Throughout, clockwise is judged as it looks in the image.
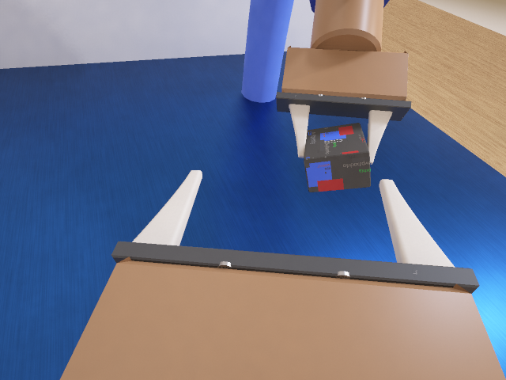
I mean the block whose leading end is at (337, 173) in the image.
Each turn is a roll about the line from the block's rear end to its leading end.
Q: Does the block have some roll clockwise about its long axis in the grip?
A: No
